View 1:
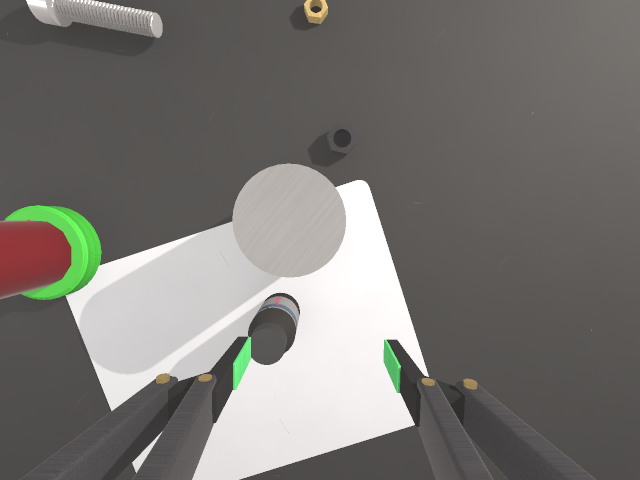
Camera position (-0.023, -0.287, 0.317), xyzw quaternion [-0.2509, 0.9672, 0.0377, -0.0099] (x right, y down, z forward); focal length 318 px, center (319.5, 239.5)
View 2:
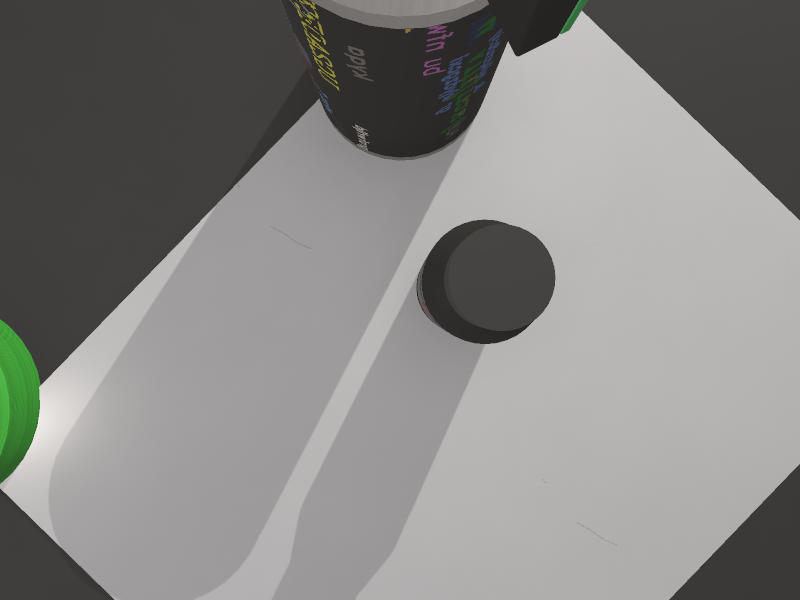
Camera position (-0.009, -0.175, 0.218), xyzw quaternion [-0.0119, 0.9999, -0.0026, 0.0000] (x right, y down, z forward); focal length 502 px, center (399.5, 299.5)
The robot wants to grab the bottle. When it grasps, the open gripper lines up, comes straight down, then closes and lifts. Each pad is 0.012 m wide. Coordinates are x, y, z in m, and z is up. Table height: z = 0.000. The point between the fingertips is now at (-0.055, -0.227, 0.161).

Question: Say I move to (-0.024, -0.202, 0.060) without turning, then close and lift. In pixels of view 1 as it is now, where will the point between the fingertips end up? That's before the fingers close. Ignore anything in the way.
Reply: (270, 306)

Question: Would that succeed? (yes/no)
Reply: no

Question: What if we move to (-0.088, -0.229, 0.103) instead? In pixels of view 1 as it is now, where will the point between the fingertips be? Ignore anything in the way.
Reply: (360, 335)

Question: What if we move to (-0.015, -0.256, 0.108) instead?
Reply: (286, 249)
